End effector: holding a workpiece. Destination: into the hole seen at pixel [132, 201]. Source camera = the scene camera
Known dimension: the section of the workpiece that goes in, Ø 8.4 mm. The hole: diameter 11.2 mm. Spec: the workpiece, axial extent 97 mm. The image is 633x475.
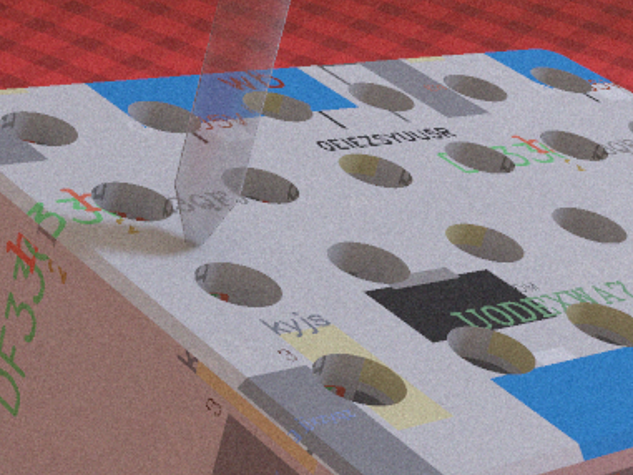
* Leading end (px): x=193, y=243
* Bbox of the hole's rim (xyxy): [90, 182, 173, 221]
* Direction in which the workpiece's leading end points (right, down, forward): [-0.21, 0.90, 0.39]
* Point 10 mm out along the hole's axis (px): x=148, y=133
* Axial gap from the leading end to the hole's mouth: 0 mm
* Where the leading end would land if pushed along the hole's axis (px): x=193, y=244

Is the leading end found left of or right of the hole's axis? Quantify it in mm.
9 mm right

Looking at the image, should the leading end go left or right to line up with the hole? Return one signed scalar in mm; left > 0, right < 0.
9

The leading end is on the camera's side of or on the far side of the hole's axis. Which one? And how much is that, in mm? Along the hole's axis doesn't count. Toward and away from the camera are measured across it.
9 mm to the camera's side
